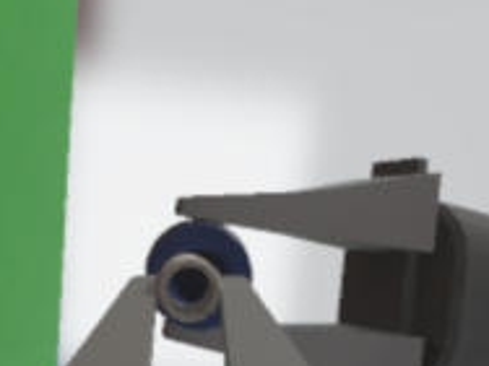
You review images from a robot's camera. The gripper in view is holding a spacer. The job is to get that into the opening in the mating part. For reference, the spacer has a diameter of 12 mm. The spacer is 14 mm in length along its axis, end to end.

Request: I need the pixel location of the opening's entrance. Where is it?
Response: [199, 277]
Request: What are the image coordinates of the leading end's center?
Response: [186, 283]
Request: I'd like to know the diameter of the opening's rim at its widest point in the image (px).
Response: 56 px
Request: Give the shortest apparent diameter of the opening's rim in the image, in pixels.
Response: 55 px
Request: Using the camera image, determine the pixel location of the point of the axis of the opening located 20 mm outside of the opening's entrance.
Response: [200, 285]
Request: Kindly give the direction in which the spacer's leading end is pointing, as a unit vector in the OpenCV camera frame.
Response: [-0.03, -0.08, 1.00]
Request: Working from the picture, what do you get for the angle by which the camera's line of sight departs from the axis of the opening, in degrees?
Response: 4°
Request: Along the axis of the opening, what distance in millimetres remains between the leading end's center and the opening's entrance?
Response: Can't tell exactly when looking along the axis: probably 0 to 14 mm. A side view would settle it.
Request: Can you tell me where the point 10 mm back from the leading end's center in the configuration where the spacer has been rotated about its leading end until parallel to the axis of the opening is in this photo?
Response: [186, 287]
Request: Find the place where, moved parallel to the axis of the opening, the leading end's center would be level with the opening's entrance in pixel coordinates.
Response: [187, 280]
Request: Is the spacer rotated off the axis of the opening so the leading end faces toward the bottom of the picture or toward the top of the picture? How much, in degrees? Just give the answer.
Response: 0°
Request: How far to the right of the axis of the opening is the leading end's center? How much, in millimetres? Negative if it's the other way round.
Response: -2.7
